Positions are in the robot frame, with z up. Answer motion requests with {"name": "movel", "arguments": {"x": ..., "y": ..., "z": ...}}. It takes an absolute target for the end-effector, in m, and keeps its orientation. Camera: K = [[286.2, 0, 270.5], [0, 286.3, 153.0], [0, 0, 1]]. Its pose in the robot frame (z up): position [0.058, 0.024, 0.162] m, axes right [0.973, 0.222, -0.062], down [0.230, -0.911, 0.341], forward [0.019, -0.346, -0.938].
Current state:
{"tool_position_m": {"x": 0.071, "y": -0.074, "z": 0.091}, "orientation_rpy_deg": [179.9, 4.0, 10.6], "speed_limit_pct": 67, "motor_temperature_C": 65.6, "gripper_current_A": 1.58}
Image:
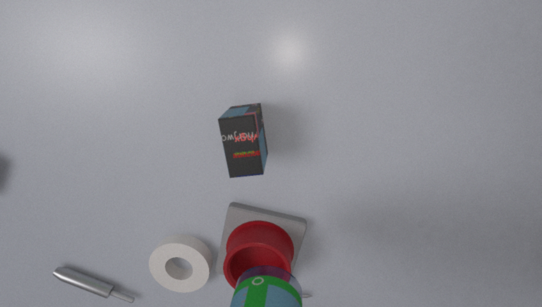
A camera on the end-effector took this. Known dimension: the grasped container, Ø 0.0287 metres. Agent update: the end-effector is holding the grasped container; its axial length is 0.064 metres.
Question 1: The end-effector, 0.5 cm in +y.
{"name": "movel", "arguments": {"x": 0.071, "y": -0.069, "z": 0.091}}

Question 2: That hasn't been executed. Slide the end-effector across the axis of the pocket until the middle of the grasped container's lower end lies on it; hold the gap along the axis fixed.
{"name": "movel", "arguments": {"x": 0.067, "y": -0.100, "z": 0.091}}
